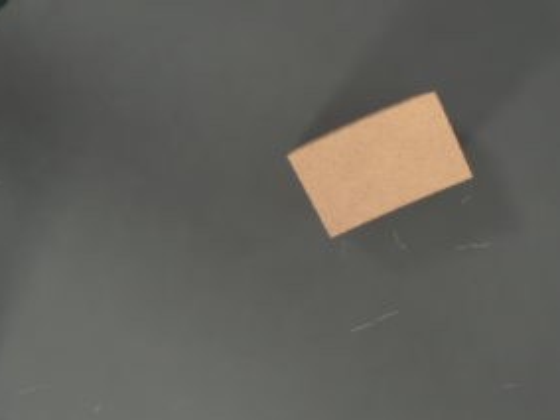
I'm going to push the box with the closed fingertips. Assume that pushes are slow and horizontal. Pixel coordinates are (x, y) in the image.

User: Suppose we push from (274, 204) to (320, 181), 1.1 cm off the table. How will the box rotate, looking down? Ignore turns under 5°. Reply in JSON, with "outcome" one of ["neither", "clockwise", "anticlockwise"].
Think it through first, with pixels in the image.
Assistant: In the image, it goes mostly right.
The center of mass is at (375, 160). Projected to the push's height, it's at (371, 158).
The push's line passes through the center of mass.
Pushing right, through the center of mass, slides it with almost no turn.
Answer: {"outcome": "neither"}
